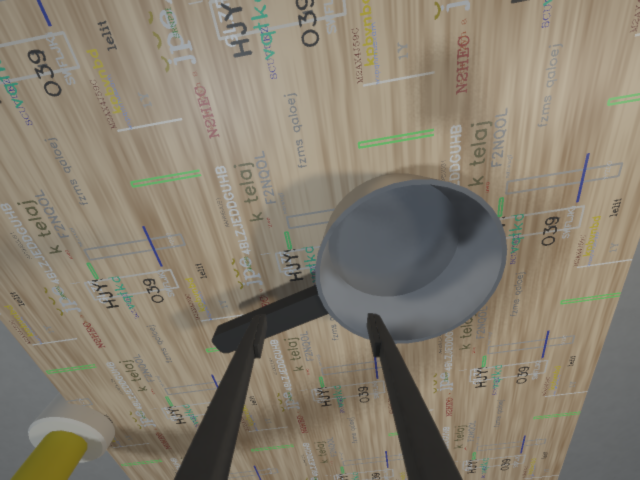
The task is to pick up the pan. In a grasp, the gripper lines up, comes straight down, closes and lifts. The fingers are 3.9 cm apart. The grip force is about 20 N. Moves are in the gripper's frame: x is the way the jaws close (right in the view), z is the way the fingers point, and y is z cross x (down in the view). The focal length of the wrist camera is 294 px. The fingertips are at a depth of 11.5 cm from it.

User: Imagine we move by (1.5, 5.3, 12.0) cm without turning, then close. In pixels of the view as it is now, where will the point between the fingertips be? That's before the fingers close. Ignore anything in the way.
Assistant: (334, 271)

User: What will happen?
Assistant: It swings in the fingers, since they grip too far from its center of mass.

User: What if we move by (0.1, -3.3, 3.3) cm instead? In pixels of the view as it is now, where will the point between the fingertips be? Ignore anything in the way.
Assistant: (317, 210)

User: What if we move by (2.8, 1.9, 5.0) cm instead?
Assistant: (365, 285)
